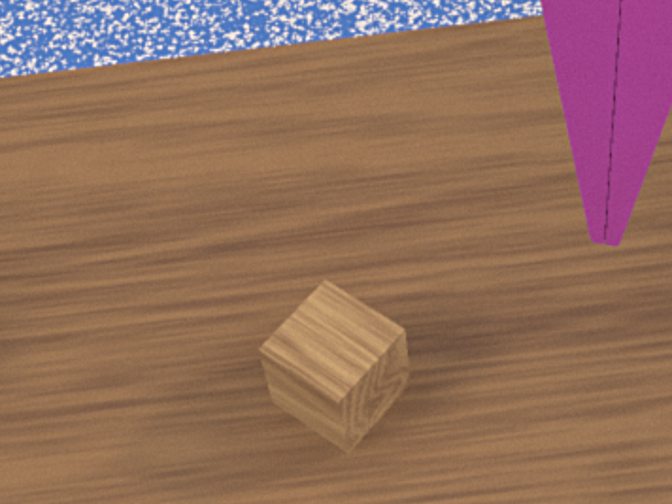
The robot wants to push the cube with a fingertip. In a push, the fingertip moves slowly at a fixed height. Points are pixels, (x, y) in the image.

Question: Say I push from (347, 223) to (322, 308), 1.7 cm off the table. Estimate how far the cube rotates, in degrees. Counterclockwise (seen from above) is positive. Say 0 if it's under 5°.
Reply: 8

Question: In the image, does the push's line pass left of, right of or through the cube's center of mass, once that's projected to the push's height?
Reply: Left of it

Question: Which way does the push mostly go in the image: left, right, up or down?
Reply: down
